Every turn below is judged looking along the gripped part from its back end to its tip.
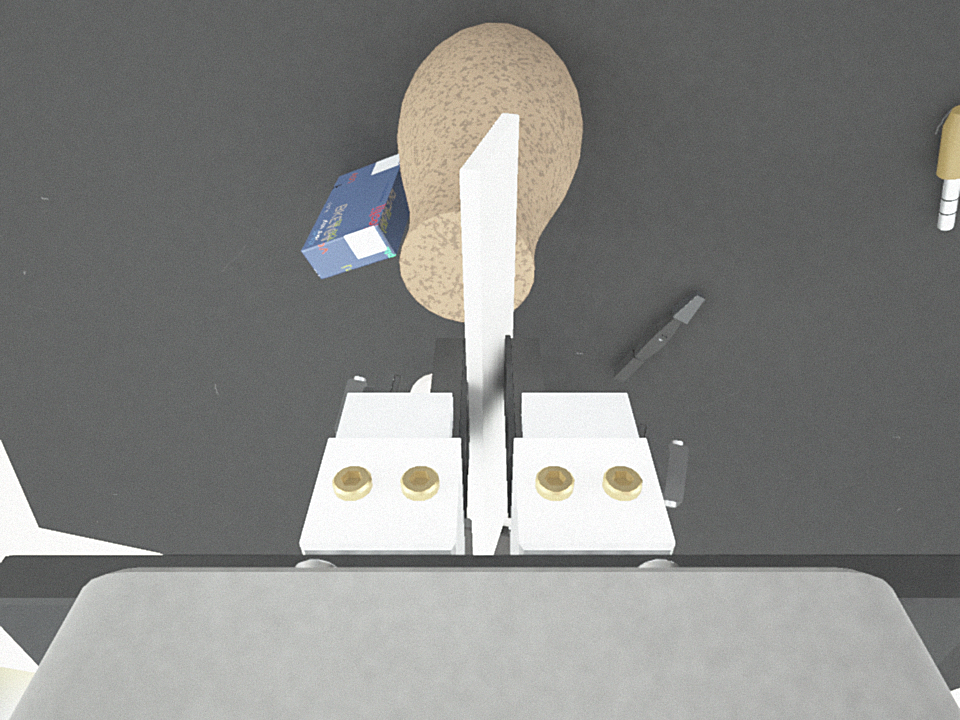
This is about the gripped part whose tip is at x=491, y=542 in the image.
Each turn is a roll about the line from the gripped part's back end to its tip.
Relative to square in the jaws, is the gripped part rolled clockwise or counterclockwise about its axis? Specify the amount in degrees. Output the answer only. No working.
Clockwise, 16°
